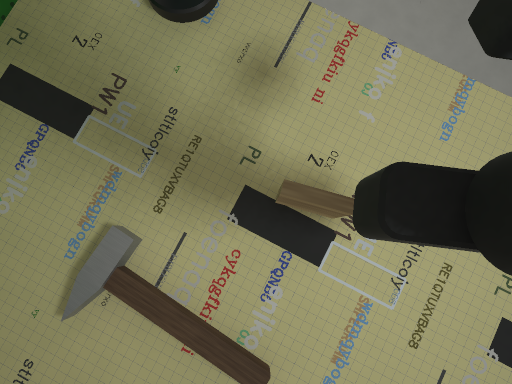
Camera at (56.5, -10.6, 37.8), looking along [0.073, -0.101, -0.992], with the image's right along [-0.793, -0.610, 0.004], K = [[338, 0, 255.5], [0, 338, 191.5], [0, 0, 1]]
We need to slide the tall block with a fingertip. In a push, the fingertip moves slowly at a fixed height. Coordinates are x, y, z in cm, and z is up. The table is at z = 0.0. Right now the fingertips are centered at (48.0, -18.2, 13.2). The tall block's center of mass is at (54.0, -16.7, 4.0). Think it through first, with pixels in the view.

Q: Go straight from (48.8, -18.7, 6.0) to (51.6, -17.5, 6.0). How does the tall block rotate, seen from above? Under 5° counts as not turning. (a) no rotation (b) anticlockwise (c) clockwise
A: Center of mass: (311, 201)
Path: (370, 215) to (340, 207)
Looking along the push, its line passes 0.2 cm left of the center of mass.
That leaves almost no lever to turn it.
Answer: a
